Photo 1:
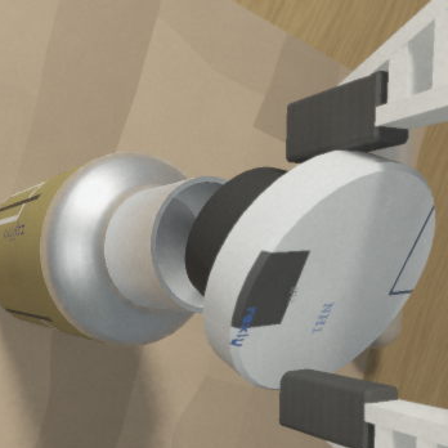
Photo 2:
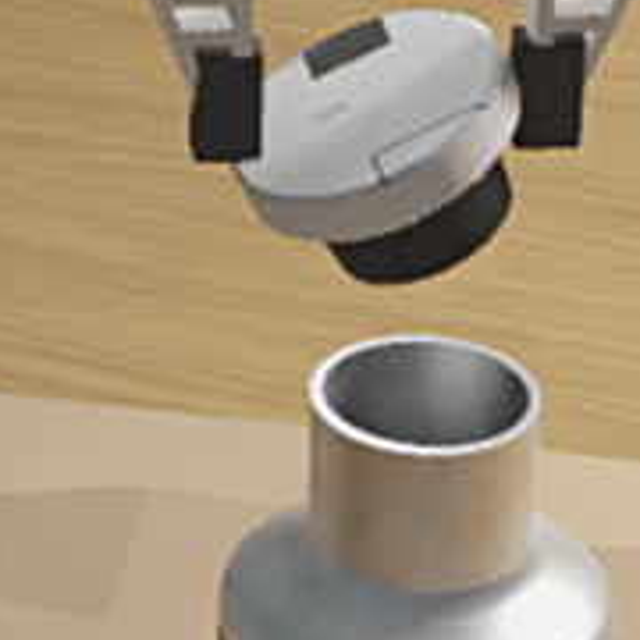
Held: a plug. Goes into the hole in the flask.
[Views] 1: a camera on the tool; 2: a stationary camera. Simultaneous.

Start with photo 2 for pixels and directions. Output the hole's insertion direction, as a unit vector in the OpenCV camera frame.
[0.01, 0.93, 0.37]

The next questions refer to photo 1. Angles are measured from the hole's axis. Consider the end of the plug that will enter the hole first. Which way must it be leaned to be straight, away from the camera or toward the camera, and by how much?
Away from the camera, 3°

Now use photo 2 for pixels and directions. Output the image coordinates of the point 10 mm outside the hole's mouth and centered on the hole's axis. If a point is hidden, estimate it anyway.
(428, 336)

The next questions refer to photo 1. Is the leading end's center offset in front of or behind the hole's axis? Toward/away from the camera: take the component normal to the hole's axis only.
In front

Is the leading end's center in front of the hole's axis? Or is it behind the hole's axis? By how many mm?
In front, 10.2 mm

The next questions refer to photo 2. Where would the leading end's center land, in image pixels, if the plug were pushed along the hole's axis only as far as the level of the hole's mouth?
(418, 358)

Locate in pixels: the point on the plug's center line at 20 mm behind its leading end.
(372, 123)

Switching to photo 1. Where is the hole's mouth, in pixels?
(209, 245)

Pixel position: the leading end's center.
(244, 236)

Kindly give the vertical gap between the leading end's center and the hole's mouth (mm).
24.2 mm

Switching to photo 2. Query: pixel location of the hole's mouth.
(425, 393)

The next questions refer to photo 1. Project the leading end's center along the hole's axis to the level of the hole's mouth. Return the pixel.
(175, 241)

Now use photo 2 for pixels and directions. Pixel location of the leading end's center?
(423, 221)

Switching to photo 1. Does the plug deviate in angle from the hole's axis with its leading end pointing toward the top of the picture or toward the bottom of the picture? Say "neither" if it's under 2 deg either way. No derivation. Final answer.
Up

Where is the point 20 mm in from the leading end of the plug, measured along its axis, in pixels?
(319, 279)

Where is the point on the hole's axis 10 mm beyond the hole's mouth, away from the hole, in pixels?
(236, 243)

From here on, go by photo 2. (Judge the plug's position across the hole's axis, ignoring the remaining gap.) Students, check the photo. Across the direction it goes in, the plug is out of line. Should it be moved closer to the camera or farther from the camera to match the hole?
Closer

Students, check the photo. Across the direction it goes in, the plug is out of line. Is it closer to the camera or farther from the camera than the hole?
Farther

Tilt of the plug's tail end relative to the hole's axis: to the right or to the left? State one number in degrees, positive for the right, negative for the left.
-24

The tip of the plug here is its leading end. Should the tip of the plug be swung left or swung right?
It should be swung left.
